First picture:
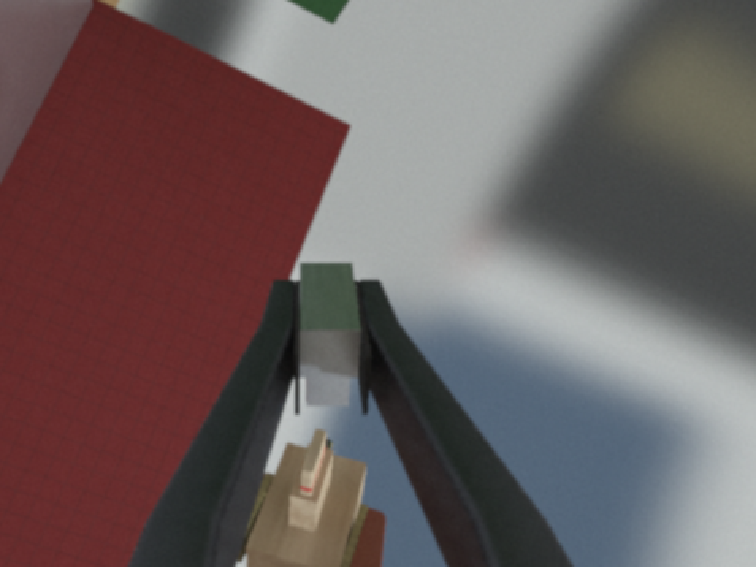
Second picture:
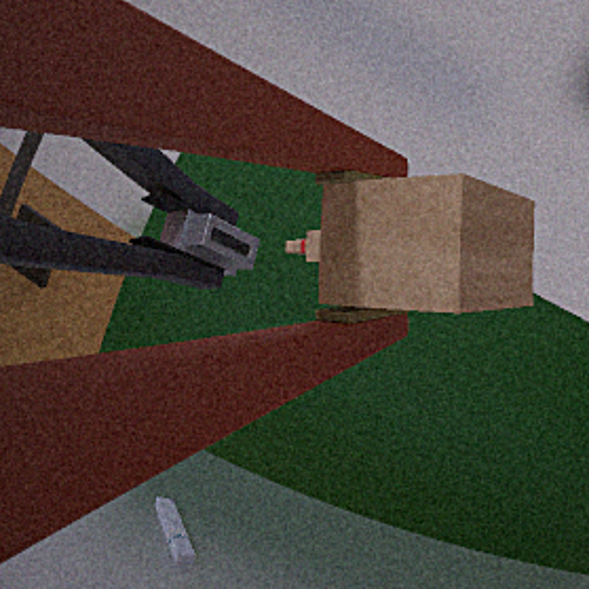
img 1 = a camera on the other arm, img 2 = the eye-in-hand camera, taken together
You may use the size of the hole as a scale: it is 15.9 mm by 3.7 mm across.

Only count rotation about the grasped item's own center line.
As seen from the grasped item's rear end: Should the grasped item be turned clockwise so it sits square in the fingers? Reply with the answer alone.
No
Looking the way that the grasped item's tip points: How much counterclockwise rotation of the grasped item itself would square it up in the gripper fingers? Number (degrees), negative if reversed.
3
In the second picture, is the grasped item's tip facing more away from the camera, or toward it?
Away
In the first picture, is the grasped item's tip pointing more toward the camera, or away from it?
Toward
